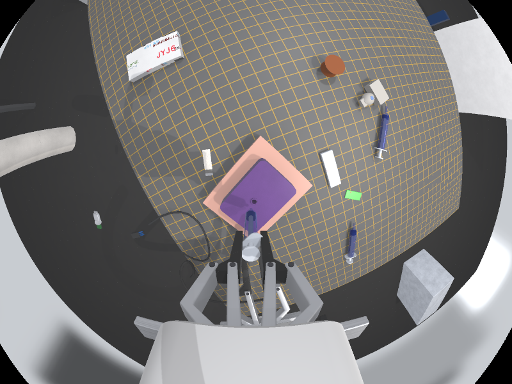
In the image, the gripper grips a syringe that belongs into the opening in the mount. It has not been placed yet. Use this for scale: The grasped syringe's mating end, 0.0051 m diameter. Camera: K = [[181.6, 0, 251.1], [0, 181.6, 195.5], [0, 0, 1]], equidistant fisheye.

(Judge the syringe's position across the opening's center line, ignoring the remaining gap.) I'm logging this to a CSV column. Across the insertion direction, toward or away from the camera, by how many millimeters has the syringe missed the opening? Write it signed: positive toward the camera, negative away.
-8
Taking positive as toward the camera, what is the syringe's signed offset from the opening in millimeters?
-8 mm
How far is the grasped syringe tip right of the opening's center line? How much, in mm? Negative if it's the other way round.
-4
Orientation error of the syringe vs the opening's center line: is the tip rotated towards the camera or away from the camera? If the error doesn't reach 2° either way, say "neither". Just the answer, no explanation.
neither
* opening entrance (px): [254, 201]
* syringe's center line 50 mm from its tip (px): [250, 228]
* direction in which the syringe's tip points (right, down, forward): [0.00, -0.34, 0.94]
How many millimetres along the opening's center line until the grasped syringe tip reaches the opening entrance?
Hard to tell from this far: probably 0 to 23 mm. A closer look would settle it.
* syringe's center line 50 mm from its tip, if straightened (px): [250, 228]
